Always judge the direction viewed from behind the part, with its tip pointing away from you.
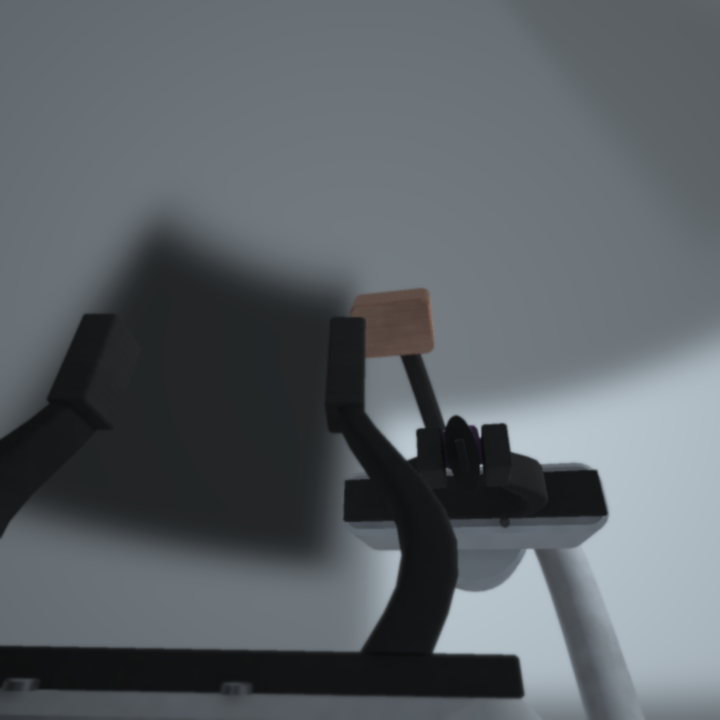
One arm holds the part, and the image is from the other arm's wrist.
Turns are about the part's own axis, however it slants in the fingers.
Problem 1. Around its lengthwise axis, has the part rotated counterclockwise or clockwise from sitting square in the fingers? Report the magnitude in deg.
7 degrees clockwise
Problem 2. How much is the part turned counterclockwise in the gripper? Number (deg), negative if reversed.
-7
